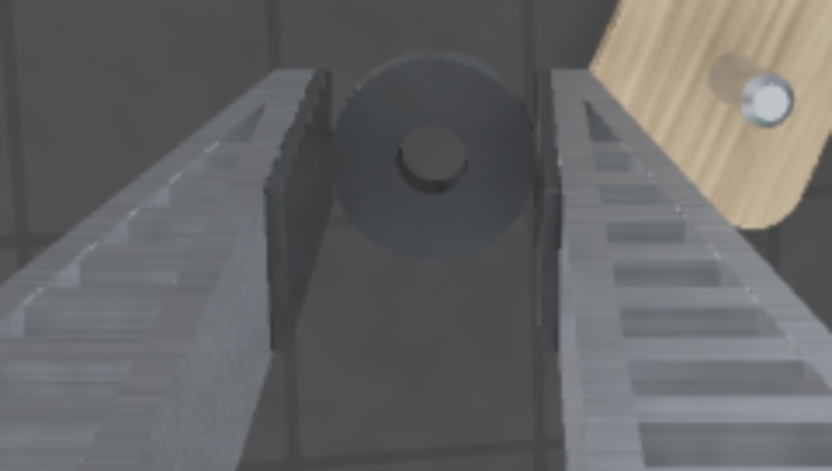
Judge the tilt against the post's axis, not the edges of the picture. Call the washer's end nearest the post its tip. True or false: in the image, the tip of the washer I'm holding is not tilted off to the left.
True
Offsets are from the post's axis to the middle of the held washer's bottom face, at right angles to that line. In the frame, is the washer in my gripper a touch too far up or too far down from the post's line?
down
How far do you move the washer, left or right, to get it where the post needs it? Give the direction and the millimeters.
44 mm right
